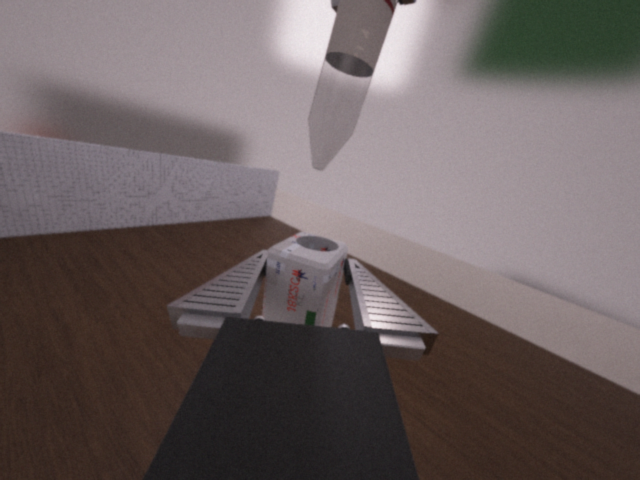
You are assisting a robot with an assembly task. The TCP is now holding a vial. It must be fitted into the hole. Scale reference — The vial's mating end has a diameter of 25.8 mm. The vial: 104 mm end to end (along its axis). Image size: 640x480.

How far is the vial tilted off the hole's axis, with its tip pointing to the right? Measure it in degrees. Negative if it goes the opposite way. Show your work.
Tip at (317, 169)
50 mm back along its center line: (347, 69)
If it were straight, that would be at (332, 67)
The difference has a component of 15.3 px to the right
At about 1.97 px/mm, that's 15.3 / 1.97 = 7.8 mm
Its tail end leans asin(7.8 / 50) = 9° that way, so its tip points to the left
Final answer: -9

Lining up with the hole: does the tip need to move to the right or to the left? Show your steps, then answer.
Tip at (317, 169), hole at (317, 242)
Gap along the axis ≈ 45.4 mm
Pushed straight in, it lands at (306, 241)
Its miss has a component of 10.7 px to the left
Scale that way ≈ 1.53 px/mm
Offset = 10.7 / 1.53 = 7.0 mm
Final answer: Right

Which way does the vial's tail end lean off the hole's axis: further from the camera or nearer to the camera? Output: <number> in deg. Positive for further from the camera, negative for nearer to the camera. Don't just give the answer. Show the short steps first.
Tip at (317, 169)
50 mm back along its center line: (347, 69)
If it were straight, that would be at (332, 67)
The difference has a component of 1.4 px nearer to the camera
At about 0.79 px/mm, that's 1.4 / 0.79 = 1.8 mm
Its tail end leans asin(1.8 / 50) = 2° that way, so its tip points further from the camera
Final answer: -2
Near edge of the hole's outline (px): (316, 250)
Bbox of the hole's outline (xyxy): [296, 235, 338, 251]
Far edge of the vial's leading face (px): (317, 168)
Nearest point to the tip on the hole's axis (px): (329, 171)
